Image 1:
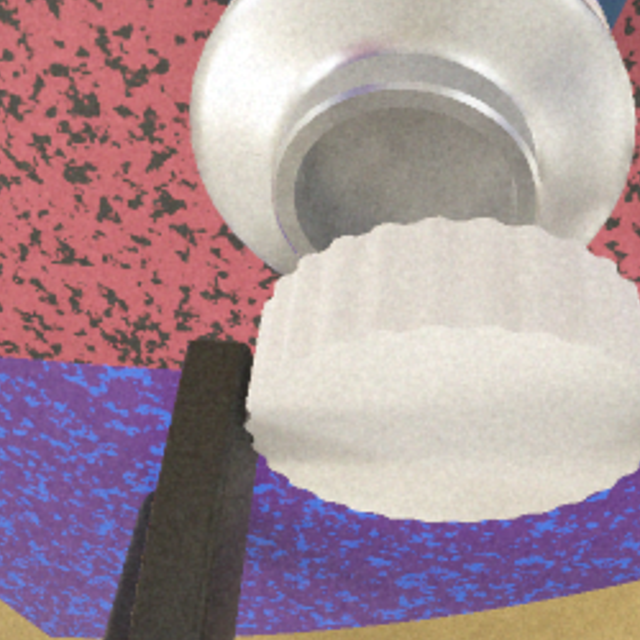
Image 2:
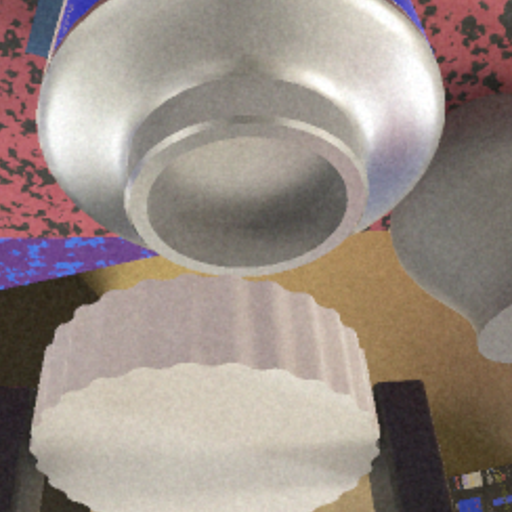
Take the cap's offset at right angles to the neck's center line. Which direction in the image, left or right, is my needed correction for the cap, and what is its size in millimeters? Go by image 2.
Right, 9.8 mm

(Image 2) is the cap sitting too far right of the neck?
no

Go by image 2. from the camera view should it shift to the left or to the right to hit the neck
to the right

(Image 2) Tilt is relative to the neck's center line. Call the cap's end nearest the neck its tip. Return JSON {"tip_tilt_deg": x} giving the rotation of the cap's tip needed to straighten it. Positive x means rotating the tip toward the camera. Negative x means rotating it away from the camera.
{"tip_tilt_deg": 10}

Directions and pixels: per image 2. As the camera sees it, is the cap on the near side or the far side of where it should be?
the far side

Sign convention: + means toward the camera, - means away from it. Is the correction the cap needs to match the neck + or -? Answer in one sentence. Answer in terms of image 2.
The correction is +.
